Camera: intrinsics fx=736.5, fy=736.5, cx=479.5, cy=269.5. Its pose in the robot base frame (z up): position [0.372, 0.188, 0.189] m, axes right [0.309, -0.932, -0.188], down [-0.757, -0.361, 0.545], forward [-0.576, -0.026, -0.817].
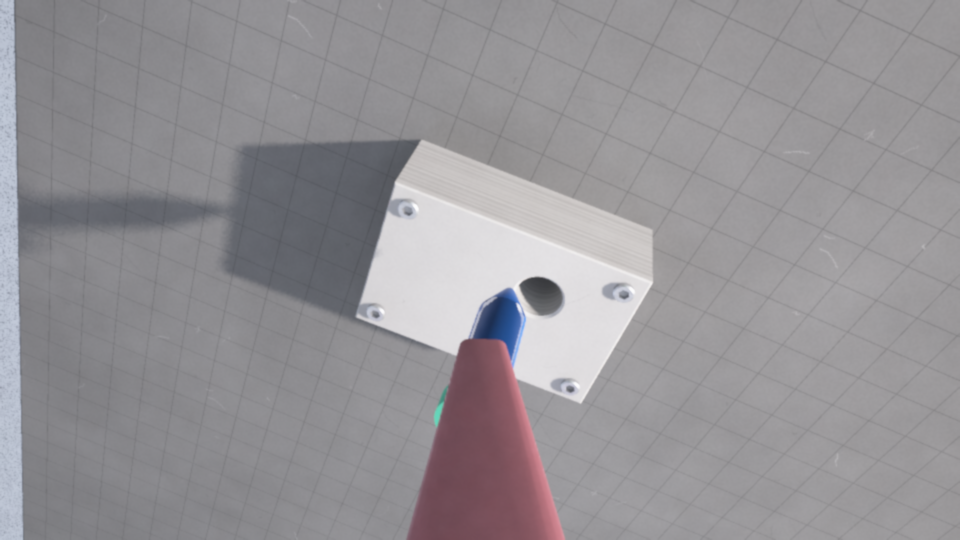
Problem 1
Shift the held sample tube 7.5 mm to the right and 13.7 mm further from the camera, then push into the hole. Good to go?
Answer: Yes. It's already straight, so go ahead.
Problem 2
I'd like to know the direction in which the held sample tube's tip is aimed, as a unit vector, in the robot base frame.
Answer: [0.00, -0.02, -1.00]
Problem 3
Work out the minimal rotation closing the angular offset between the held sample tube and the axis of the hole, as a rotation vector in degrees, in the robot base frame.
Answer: [1, 0, 0]
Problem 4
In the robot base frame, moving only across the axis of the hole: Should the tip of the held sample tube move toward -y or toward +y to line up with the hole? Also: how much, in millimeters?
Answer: -y, 9.6 mm
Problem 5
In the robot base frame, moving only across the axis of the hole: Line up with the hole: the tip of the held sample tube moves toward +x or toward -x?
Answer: -x
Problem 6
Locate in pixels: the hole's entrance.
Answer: (538, 298)
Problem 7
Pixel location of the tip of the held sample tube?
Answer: (509, 292)
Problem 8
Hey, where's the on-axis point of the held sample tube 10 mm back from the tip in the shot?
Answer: (501, 316)
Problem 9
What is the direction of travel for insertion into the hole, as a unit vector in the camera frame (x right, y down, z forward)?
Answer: [0.19, -0.54, 0.82]
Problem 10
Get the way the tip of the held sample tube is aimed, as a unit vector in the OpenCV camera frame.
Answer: [0.21, -0.54, 0.82]
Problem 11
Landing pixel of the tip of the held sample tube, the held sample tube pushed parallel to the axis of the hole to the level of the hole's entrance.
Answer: (520, 250)
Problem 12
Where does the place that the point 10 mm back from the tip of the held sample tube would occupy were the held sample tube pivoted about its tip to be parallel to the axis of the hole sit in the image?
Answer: (502, 317)
